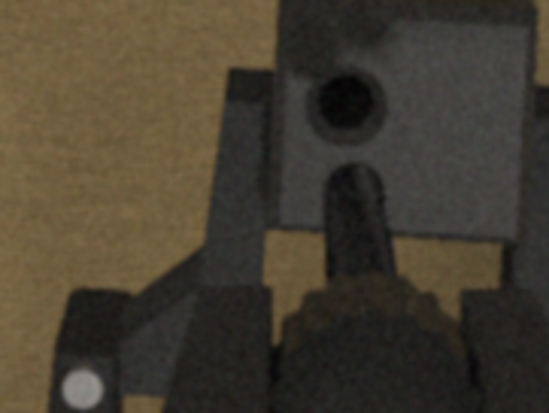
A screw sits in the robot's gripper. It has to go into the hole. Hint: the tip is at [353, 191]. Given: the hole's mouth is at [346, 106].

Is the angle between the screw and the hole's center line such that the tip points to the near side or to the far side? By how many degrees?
0 degrees
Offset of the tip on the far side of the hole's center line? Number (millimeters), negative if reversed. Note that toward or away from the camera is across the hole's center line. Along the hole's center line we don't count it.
0.0
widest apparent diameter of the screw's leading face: 62 px
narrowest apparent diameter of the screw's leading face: 61 px
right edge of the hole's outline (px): [374, 104]
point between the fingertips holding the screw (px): [366, 346]
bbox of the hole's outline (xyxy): [317, 78, 374, 135]
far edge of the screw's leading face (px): [356, 222]
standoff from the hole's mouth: 21.2 mm
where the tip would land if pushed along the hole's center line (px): [346, 106]
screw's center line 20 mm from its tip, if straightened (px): [363, 302]
